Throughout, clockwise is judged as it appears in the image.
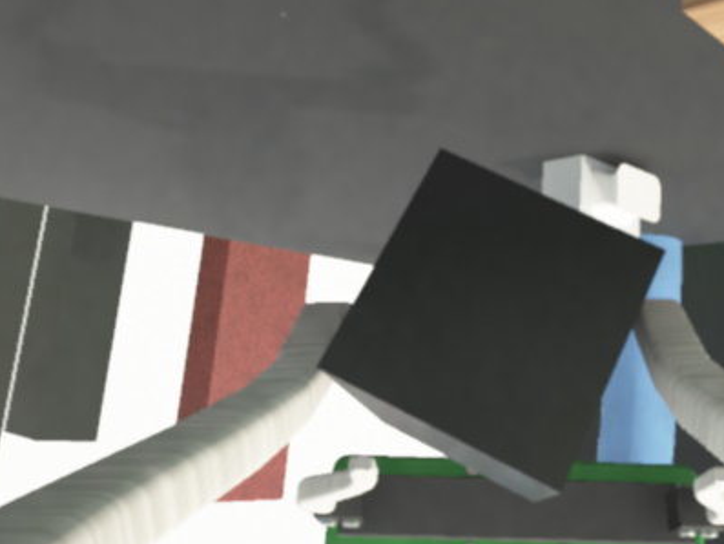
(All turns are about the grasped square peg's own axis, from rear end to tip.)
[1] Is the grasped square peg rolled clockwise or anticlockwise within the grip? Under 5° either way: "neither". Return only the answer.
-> clockwise
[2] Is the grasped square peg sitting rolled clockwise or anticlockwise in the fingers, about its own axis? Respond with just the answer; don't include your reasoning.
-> clockwise
